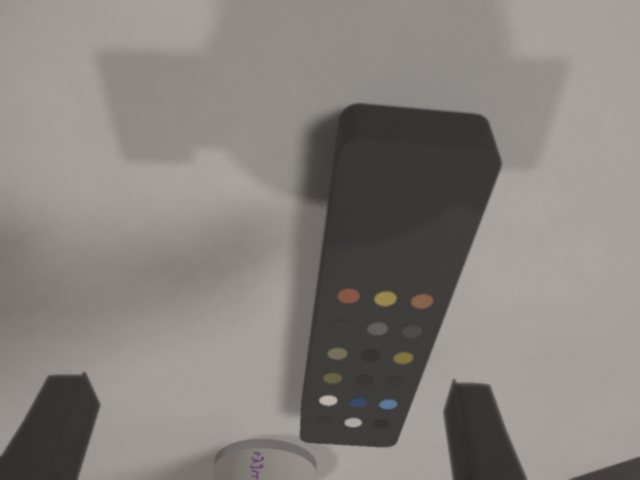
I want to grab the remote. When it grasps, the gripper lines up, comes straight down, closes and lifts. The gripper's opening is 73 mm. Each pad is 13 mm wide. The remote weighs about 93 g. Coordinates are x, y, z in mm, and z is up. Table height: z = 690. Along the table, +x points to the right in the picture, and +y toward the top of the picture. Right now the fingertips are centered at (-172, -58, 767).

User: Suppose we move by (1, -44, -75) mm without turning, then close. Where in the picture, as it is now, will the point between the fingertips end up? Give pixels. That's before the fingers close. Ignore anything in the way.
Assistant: (295, 270)

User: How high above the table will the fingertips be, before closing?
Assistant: 2 mm

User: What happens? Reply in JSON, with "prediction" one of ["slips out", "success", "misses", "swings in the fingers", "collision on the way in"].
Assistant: {"prediction": "collision on the way in"}

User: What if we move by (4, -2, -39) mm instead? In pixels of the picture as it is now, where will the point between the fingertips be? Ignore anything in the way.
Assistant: (299, 260)

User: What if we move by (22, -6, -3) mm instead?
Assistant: (373, 395)

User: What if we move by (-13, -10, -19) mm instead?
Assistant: (222, 345)

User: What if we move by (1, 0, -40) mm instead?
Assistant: (287, 252)

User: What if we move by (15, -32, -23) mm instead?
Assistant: (337, 383)
